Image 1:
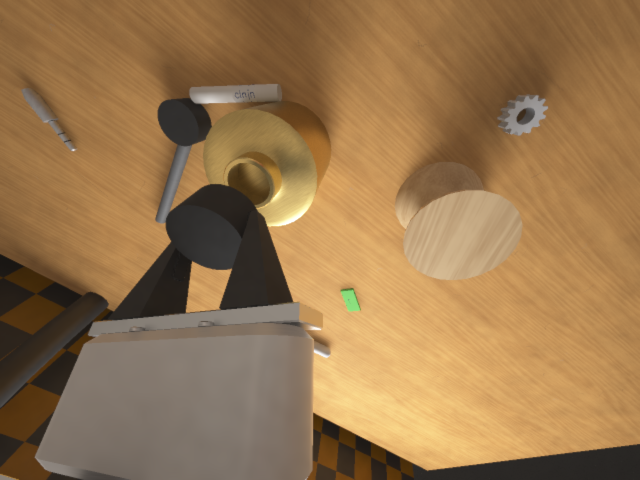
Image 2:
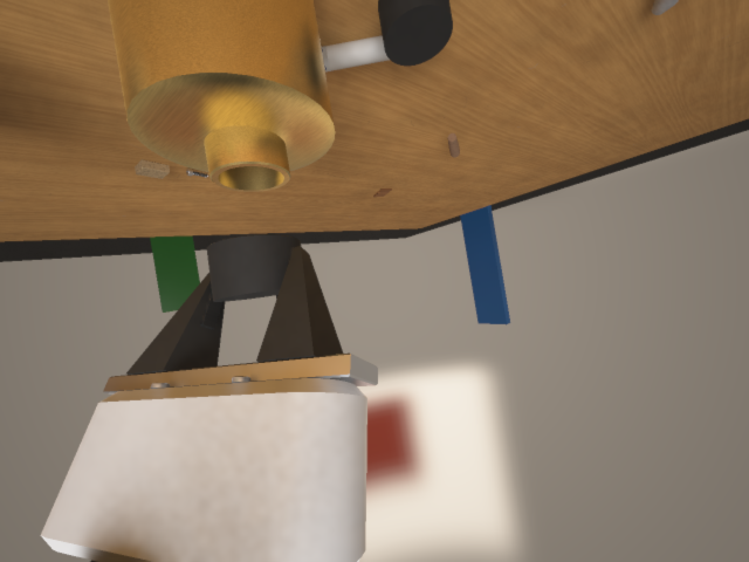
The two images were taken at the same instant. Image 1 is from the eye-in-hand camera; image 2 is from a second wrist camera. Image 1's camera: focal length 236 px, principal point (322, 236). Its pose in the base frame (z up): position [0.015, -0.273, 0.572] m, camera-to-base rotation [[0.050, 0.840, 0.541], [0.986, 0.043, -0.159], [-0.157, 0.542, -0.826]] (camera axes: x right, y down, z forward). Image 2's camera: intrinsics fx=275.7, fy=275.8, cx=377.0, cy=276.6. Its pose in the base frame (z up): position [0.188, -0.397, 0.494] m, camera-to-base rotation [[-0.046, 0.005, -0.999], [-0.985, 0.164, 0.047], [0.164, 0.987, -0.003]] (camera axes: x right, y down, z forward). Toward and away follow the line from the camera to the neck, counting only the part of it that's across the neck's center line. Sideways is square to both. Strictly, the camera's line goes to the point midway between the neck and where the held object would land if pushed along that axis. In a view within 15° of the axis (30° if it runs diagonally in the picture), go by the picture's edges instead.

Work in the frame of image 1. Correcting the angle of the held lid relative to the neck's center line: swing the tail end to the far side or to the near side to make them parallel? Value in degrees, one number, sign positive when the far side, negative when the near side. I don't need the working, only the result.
-2
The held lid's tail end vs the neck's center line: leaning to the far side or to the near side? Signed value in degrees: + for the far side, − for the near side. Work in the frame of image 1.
2
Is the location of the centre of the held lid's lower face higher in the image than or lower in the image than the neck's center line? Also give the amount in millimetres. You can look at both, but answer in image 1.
Lower, 4.8 mm
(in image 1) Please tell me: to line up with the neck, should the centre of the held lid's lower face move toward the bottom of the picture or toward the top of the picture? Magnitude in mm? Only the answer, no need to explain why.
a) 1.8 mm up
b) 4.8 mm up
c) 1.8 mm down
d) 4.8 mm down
b
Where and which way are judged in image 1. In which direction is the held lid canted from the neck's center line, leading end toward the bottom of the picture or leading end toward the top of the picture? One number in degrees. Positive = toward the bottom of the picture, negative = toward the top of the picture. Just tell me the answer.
-3
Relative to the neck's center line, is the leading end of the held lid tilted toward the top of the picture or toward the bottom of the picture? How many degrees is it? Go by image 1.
Up, 3°
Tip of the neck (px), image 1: (248, 185)
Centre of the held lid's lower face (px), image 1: (227, 216)
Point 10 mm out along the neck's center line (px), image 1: (241, 191)
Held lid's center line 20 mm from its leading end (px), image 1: (207, 239)
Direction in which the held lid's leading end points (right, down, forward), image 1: [0.15, -0.59, 0.79]
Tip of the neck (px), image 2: (252, 179)
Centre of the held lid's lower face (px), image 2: (256, 246)
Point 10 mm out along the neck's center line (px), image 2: (256, 201)
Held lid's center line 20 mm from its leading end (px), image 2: (262, 291)
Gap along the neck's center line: 31.1 mm
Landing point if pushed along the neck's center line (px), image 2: (244, 175)
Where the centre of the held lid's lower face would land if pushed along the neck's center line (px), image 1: (251, 193)
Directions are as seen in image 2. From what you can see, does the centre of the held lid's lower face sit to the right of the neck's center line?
No
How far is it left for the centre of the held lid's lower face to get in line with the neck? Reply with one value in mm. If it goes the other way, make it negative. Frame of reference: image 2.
-2.9
